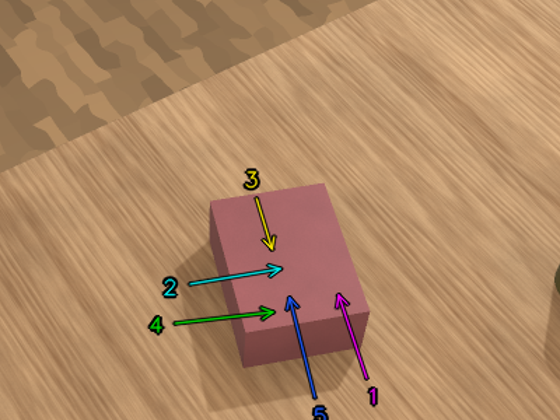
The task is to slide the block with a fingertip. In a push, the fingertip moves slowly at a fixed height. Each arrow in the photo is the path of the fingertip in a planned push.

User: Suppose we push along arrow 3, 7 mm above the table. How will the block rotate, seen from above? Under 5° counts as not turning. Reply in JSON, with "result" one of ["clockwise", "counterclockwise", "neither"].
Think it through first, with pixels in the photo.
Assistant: The push goes from [256, 198] to [272, 248].
In the photo, it goes mostly down.
The center of mass is at [284, 273]. Projected to the push's height, it's at [283, 284].
The push's line passes through the center of mass.
Pushing down, through the center of mass, slides it with almost no turn.
Answer: {"result": "neither"}
